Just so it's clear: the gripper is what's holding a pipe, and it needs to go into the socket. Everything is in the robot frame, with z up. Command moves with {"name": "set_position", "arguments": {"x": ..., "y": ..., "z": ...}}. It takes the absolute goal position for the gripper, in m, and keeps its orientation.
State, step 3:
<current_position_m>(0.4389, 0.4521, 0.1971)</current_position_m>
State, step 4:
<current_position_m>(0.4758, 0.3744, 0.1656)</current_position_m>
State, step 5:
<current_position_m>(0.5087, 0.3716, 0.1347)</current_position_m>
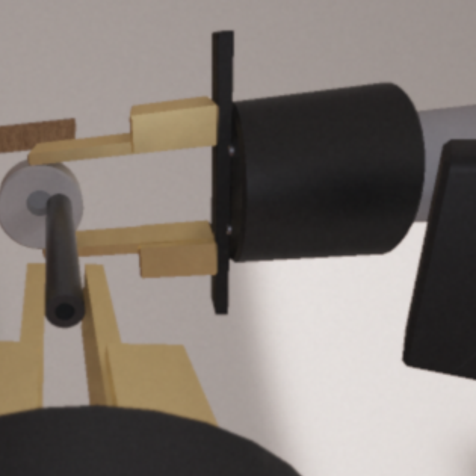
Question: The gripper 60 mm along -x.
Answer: {"name": "set_position", "arguments": {"x": 0.4487, "y": 0.3716, "z": 0.1347}}
